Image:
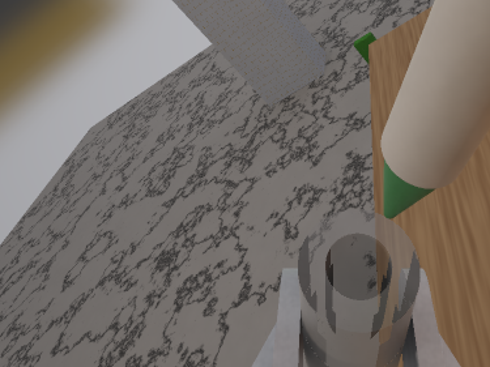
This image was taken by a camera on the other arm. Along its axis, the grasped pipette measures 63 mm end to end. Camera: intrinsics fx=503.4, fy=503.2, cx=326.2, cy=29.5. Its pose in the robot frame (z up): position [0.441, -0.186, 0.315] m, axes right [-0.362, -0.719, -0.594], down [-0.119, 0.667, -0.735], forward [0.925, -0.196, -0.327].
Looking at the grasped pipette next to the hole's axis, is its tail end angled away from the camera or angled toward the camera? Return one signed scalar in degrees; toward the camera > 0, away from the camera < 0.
5
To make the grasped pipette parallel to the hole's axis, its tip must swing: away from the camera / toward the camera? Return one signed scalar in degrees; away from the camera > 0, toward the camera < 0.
-5
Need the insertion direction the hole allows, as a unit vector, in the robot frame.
[0.50, 0.39, -0.77]
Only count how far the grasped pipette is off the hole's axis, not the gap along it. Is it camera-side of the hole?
No.
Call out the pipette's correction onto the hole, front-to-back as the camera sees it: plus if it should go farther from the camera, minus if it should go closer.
-3.2 mm
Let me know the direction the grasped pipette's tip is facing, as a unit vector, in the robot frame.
[0.63, 0.41, -0.66]
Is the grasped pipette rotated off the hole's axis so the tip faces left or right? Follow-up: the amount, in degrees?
Left, 9°
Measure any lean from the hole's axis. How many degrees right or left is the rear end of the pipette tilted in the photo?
9° right.
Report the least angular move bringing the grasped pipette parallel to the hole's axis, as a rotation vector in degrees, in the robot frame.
[-4, 9, 2]
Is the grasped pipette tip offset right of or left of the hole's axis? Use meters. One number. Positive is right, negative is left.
0.0033
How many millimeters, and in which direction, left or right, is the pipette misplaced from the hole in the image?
3.3 mm, right
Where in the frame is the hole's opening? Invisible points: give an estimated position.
(358, 265)
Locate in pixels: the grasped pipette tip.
(389, 213)
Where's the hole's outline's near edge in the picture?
(354, 299)
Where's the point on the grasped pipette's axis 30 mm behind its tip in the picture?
(463, 70)
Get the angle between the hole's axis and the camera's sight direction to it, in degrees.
25°
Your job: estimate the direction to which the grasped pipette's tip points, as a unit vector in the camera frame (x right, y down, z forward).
[-0.13, 0.69, 0.71]
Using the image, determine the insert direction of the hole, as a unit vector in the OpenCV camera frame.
[0.00, 0.77, 0.64]
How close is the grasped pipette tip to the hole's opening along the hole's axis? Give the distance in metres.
0.0092 m
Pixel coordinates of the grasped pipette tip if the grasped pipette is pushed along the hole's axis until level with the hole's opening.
(384, 247)
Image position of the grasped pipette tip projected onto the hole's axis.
(361, 231)
